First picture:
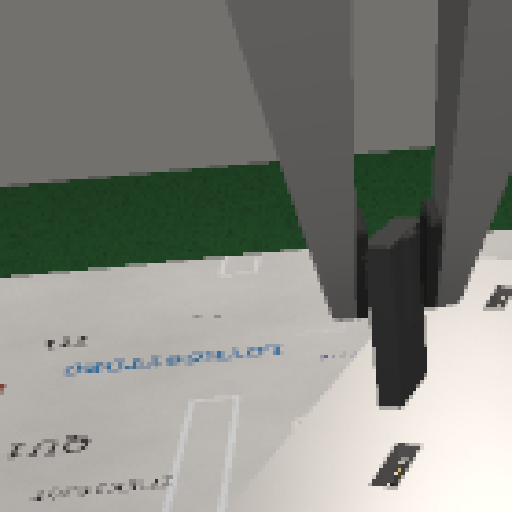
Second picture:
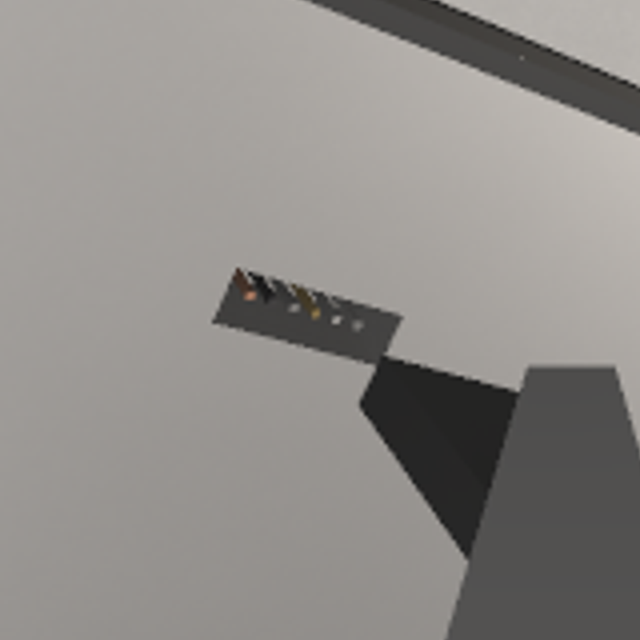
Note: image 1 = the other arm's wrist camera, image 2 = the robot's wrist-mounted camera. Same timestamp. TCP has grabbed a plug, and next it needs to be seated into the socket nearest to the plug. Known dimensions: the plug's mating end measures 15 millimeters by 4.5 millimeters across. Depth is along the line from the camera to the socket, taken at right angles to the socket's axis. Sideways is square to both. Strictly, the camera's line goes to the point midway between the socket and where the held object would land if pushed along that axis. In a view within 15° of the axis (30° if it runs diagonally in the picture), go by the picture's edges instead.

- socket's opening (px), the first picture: (396, 464)
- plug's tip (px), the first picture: (404, 390)
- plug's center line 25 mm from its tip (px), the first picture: (393, 255)
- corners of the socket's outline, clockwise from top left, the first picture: (397, 442), (422, 444), (396, 488), (369, 485)
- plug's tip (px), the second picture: (448, 398)
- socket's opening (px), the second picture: (310, 319)
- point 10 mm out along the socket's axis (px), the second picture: (349, 377)
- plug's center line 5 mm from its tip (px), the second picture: (473, 430)
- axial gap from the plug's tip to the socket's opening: 10.7 mm
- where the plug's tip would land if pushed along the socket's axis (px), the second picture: (402, 338)
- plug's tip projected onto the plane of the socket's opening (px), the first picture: (408, 441)
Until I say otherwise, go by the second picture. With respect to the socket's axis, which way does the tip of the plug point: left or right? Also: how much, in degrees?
left, 1°
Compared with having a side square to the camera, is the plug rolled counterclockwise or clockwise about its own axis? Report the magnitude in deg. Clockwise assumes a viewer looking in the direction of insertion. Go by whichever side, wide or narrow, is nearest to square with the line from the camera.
counterclockwise, 31°
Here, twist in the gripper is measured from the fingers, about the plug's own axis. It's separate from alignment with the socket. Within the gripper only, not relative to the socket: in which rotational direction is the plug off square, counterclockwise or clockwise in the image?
Clockwise
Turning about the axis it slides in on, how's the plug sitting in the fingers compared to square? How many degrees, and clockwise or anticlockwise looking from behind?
29 degrees clockwise
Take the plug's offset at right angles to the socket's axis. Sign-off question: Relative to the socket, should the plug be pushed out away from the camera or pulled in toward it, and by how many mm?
In toward the camera, 6.8 mm
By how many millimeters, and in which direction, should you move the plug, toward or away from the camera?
6.8 mm toward the camera
